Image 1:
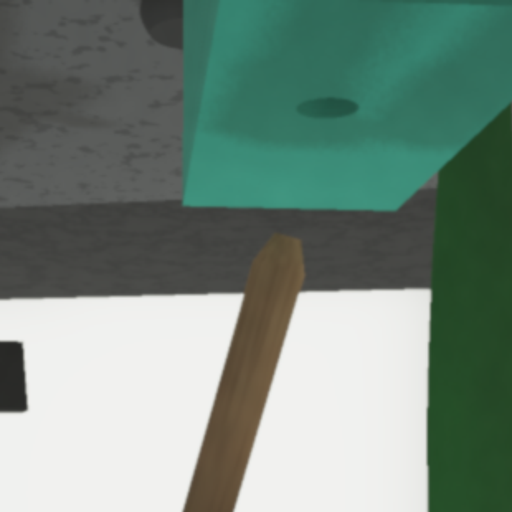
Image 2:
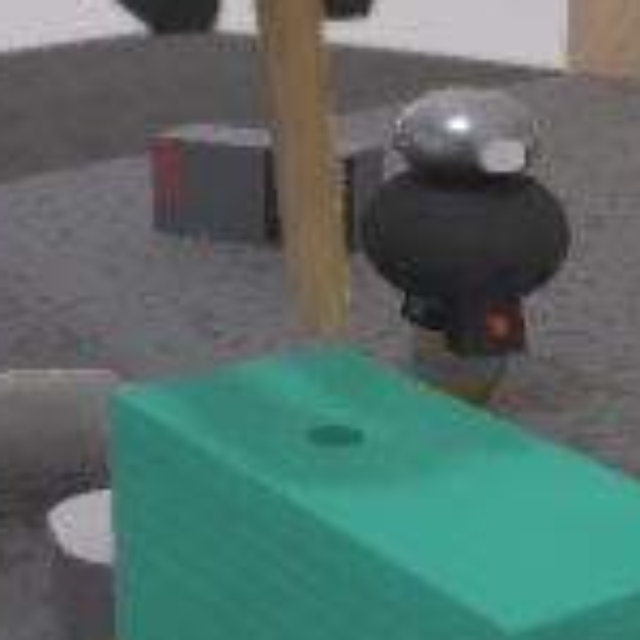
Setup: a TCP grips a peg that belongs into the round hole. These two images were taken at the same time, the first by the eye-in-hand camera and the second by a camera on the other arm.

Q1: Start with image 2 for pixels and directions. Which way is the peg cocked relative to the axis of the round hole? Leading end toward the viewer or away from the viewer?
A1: away

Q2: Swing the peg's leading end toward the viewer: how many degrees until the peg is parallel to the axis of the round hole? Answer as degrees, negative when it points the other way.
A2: 18

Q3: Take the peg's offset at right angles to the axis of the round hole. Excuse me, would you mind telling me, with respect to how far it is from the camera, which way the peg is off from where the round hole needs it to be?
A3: Too near the camera

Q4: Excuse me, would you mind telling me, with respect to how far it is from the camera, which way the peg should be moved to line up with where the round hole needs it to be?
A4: Farther from the camera

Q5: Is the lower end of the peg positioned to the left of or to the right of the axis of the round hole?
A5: left

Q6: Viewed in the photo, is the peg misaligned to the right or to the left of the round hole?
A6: Left

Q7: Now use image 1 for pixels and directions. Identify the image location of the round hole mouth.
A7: (327, 108)

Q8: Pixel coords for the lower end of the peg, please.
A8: (288, 236)

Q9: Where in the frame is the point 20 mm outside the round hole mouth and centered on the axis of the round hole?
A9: (325, 284)

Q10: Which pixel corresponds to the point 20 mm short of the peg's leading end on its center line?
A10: (240, 399)

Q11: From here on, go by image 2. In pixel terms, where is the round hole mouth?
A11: (334, 436)

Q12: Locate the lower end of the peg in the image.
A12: (323, 331)

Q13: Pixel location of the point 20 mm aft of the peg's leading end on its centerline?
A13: (306, 170)

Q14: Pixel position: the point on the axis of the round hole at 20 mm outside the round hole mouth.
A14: (336, 265)

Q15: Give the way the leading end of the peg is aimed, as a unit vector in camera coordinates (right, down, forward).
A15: [0.15, 0.77, 0.62]

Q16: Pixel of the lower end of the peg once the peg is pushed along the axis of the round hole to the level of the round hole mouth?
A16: (321, 451)

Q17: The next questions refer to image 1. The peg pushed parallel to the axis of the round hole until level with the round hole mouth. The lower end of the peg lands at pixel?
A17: (288, 116)
